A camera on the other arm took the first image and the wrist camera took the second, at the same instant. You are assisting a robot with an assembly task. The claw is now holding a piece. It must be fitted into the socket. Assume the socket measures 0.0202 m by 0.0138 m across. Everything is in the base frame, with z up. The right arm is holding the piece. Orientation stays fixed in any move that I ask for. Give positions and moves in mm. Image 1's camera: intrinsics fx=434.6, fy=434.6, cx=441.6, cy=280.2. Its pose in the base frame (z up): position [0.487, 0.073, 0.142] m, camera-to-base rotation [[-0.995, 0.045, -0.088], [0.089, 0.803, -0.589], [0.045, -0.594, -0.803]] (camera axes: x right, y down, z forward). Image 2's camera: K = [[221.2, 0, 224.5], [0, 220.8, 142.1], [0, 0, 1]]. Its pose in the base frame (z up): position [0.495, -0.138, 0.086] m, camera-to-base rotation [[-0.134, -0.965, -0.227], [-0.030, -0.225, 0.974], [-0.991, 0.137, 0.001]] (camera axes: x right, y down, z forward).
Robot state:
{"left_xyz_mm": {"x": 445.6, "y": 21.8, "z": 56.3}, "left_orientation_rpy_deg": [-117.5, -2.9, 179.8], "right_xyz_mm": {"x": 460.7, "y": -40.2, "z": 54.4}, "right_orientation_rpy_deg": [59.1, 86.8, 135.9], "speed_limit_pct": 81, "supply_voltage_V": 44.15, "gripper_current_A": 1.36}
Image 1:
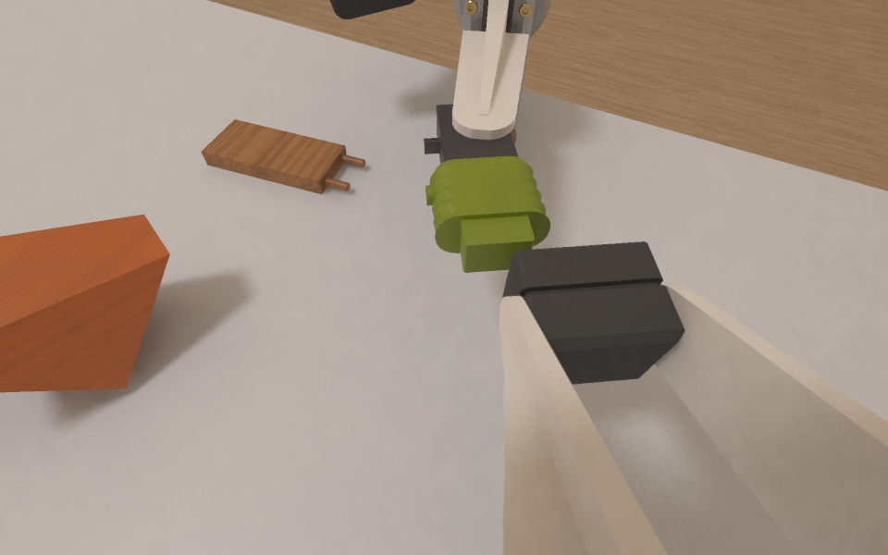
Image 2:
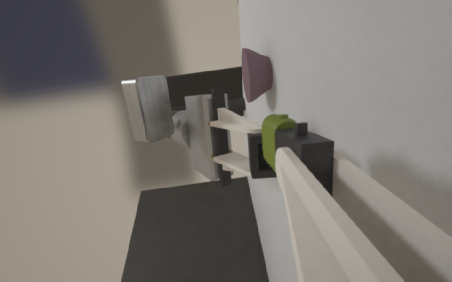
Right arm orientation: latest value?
[59.1, 86.8, 135.9]
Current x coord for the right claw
460.7
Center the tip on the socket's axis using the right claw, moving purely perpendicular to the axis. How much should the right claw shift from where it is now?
{"x": -16.4, "y": 0.1, "z": 1.6}
